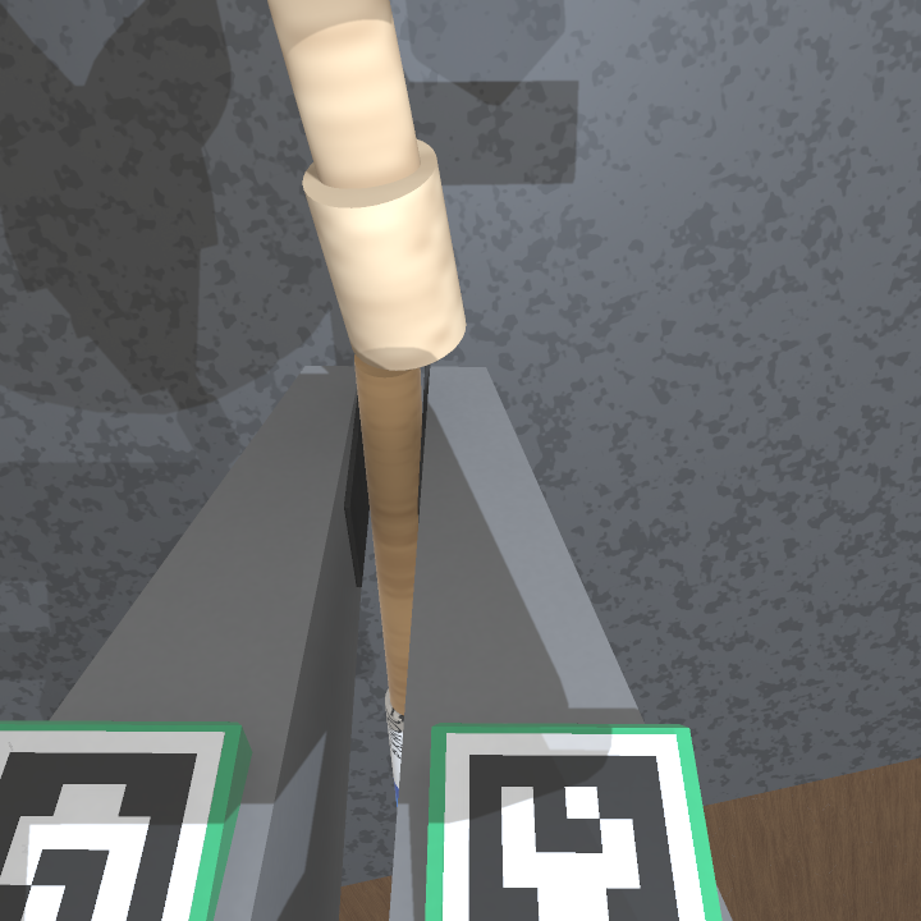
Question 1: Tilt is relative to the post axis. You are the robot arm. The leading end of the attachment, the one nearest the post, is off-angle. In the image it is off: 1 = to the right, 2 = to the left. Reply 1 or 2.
1
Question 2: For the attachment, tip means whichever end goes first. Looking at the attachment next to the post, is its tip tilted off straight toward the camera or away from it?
Its tip is tilted off away from the camera.
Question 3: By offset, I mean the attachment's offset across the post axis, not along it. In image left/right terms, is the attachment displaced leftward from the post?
No
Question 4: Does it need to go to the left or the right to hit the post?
left
